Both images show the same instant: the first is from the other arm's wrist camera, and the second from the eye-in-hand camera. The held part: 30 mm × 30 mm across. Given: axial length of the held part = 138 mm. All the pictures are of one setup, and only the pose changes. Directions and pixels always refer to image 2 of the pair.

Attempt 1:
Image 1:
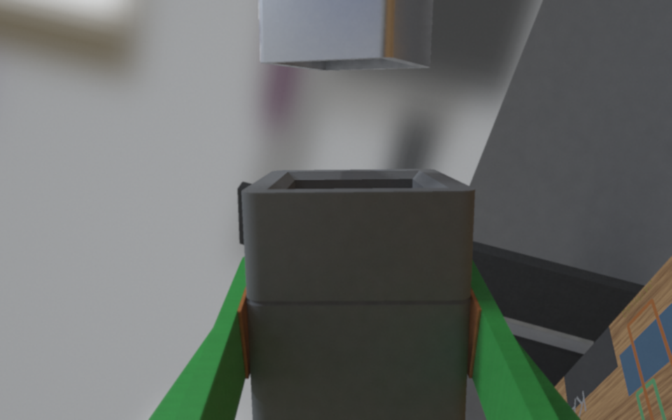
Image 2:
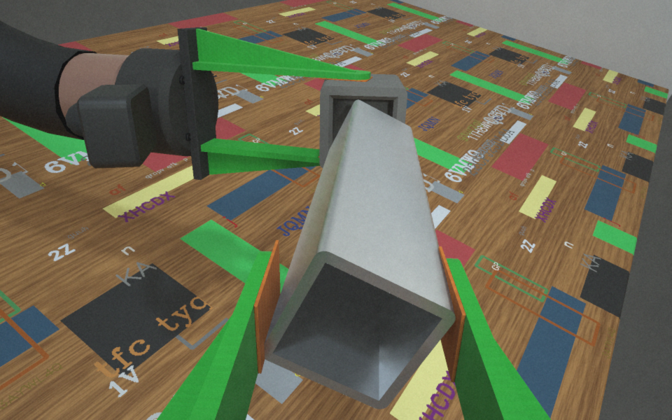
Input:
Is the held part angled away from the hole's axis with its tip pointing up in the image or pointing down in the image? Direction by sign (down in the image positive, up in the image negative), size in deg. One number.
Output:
-1
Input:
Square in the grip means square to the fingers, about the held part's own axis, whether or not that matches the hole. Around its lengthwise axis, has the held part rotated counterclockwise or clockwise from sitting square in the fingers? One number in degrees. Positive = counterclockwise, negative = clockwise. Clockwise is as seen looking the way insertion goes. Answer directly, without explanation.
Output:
-25
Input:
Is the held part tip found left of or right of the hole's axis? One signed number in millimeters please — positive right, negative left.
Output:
+3.1
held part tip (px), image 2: (369, 141)
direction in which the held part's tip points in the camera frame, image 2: [0.09, -0.42, 0.91]
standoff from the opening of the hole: 25.4 mm

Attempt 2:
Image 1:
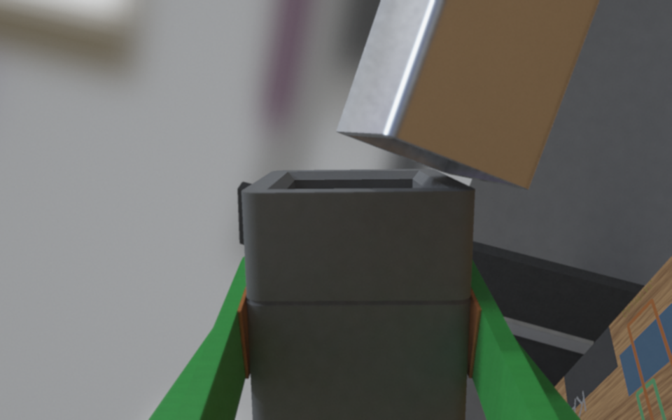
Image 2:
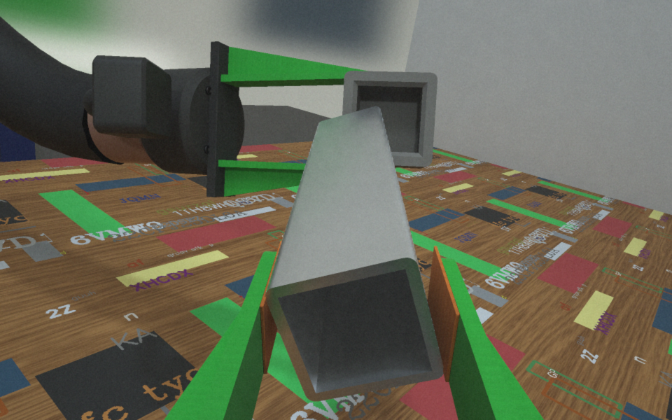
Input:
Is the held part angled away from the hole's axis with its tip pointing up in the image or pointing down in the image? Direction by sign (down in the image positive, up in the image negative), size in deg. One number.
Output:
-20
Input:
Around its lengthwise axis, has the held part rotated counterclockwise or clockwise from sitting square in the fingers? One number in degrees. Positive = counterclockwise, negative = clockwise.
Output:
+17
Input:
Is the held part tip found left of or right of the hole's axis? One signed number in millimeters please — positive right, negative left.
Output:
-14.7
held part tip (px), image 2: (356, 144)
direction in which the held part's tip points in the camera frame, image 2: [0.04, -0.41, 0.91]
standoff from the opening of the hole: 5.5 mm

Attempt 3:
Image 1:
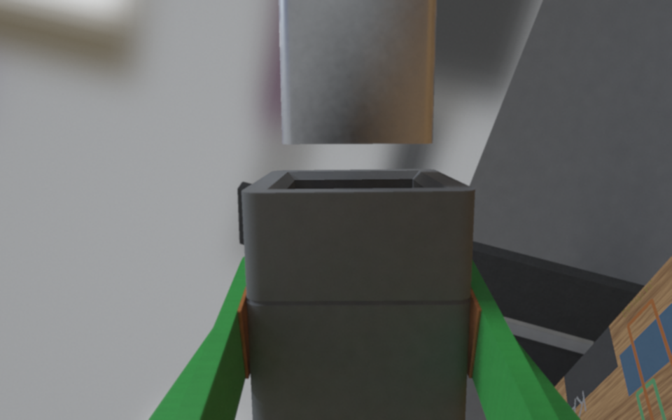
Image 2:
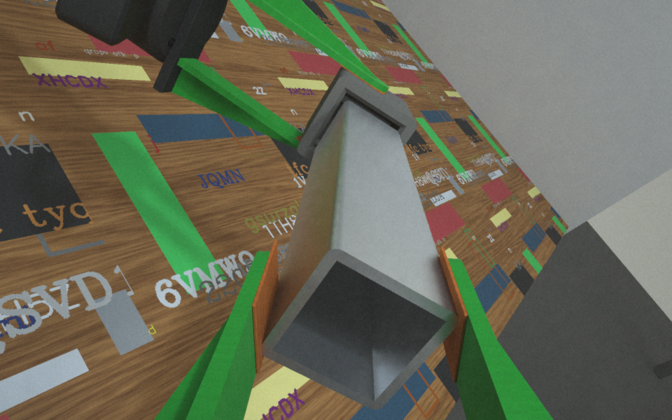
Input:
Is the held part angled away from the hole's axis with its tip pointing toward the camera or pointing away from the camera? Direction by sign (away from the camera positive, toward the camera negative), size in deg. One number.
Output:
0
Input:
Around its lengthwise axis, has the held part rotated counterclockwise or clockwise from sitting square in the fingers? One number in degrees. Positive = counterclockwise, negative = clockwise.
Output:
-30
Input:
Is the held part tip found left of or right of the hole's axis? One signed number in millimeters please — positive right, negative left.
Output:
+0.1
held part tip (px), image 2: (356, 142)
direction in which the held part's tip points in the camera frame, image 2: [0.04, -0.41, 0.91]
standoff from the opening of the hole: 8.3 mm

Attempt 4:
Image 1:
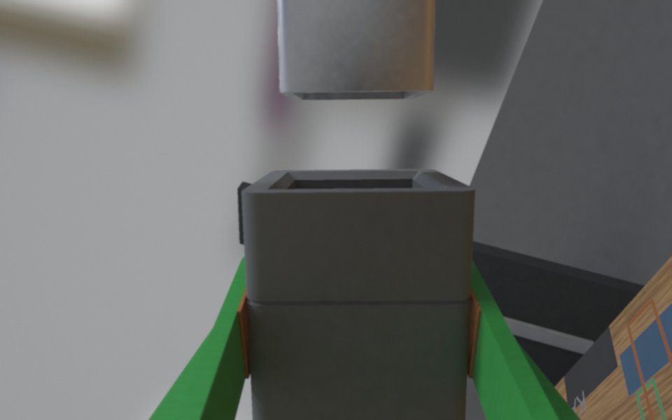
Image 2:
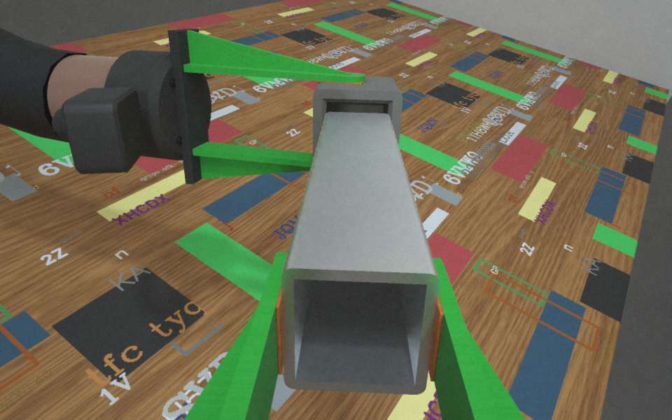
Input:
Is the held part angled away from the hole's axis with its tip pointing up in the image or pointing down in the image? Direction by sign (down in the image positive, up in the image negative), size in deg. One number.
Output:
0
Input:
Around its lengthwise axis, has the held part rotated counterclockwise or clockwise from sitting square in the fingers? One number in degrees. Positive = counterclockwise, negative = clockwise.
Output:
0
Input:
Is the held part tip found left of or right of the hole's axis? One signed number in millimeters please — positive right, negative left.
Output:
0.0
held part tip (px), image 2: (356, 144)
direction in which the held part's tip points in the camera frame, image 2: [0.04, -0.41, 0.91]
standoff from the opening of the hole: 18.4 mm
